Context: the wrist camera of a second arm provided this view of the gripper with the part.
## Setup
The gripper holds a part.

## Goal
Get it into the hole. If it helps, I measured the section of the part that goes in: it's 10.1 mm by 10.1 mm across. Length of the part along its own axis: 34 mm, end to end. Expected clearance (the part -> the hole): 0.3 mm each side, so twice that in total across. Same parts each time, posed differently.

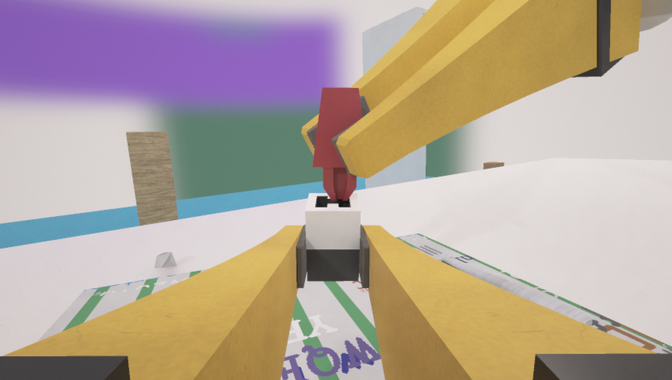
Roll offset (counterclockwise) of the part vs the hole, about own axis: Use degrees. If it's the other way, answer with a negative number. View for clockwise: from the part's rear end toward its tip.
0
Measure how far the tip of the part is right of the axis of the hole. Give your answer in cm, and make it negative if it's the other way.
0.20
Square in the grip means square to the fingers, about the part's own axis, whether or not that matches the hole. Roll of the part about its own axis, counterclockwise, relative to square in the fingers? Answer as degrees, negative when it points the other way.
-28
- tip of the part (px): (339, 197)
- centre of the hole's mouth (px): (332, 201)
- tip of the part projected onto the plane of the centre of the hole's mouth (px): (339, 198)

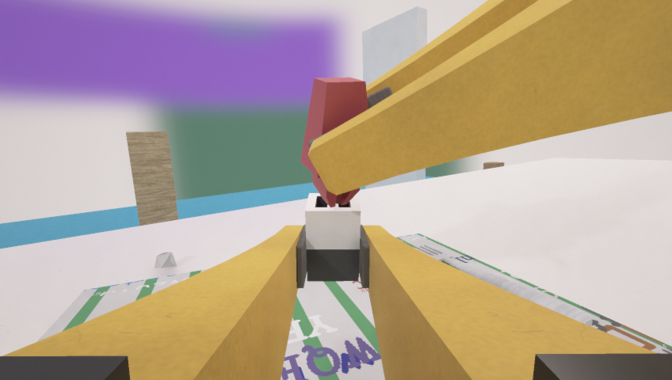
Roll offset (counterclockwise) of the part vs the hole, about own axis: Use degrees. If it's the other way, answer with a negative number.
26
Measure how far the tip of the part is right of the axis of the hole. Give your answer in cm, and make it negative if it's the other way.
0.05
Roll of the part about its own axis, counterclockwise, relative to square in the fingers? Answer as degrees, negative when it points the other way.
26
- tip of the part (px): (334, 201)
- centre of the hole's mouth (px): (332, 201)
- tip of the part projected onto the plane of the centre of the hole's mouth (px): (334, 209)

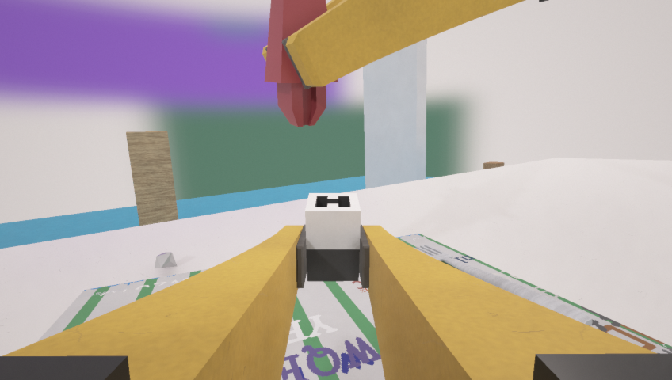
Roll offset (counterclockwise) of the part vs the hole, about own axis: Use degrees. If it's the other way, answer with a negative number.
30
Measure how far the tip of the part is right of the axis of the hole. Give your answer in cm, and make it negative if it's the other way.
-0.88
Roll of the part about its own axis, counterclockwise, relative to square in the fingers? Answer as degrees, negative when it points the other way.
3
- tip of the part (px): (302, 124)
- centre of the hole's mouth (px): (332, 201)
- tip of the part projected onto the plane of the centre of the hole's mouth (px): (304, 203)

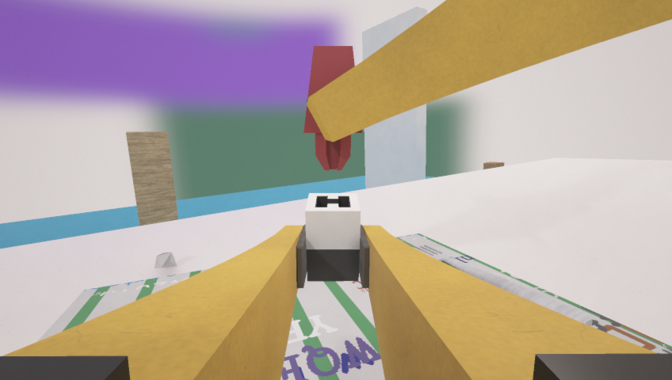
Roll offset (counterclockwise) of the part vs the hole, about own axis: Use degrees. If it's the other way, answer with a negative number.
0
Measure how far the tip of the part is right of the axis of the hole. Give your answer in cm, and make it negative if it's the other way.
0.00
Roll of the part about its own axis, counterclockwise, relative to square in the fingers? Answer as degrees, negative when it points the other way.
0
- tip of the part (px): (333, 168)
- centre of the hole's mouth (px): (332, 201)
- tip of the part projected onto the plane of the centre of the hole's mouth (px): (332, 201)
